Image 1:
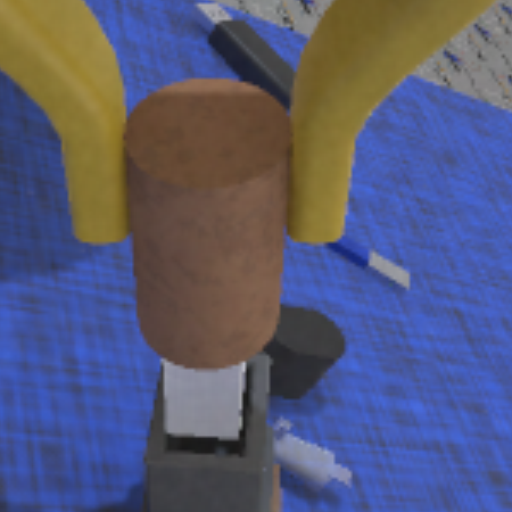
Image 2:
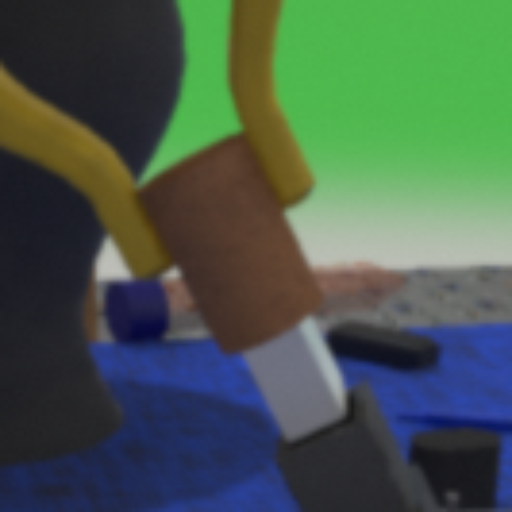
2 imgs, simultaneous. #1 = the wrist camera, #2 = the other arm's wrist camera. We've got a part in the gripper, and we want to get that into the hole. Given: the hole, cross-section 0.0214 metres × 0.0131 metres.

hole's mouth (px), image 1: (210, 404)
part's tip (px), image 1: (208, 393)
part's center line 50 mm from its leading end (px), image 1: (208, 150)
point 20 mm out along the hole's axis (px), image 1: (211, 318)
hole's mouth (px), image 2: (321, 418)
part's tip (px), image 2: (317, 413)
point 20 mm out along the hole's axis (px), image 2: (276, 327)
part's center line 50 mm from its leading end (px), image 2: (198, 178)
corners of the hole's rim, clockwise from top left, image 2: (294, 416), (352, 390), (351, 420), (289, 449)
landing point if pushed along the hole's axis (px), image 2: (319, 417)
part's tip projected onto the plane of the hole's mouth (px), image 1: (208, 396)
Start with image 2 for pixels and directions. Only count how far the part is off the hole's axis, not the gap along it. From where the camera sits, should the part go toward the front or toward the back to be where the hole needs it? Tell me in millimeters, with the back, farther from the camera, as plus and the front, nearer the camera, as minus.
-1.8 mm
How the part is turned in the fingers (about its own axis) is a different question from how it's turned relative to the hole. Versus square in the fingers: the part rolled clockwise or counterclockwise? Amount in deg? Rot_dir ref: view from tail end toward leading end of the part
clockwise, 5°
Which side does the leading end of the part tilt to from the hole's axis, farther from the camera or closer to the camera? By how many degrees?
farther, 2°
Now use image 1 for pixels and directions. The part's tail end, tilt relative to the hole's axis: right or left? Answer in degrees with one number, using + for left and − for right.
0
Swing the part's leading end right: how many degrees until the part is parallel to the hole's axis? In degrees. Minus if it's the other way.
0
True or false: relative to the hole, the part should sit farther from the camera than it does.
False
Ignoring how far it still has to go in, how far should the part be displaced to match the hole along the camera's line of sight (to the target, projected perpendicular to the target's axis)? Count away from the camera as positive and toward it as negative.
-1.8 mm
